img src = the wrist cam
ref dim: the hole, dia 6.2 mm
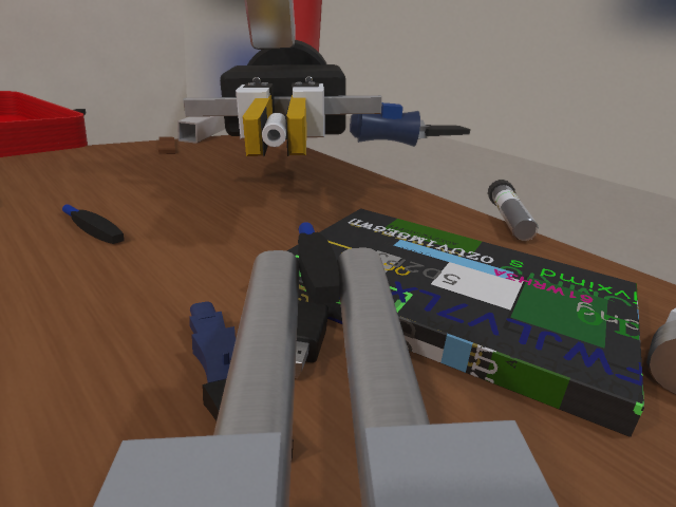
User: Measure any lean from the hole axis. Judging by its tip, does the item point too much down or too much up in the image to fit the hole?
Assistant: down
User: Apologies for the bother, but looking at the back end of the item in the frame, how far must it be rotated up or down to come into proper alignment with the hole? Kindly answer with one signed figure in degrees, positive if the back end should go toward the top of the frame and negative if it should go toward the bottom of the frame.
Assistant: -6.5°
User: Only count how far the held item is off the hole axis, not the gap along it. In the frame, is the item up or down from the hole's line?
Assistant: It's down from the line in the frame.
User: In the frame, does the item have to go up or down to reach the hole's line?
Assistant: It has to go up in the frame.
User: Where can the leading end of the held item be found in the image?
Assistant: x=305, y=229
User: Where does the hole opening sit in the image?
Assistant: x=273, y=135
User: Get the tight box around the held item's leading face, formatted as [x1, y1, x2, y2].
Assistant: [298, 221, 313, 236]
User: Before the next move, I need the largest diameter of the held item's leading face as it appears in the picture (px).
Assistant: 15 px
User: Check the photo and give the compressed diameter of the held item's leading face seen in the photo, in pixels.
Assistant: 14 px
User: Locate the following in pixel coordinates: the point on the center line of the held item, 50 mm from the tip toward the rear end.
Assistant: x=323, y=282
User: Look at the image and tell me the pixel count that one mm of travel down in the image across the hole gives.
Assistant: 2.1
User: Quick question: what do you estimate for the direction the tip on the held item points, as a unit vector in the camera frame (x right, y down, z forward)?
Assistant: [-0.17, -0.32, 0.93]
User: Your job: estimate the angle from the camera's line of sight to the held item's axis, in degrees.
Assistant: 17.6°
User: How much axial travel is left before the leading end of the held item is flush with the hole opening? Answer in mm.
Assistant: Hard to tell when looking along the axis: about 54 to 78 mm. A side view would help.
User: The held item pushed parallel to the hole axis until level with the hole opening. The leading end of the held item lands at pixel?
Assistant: x=307, y=173
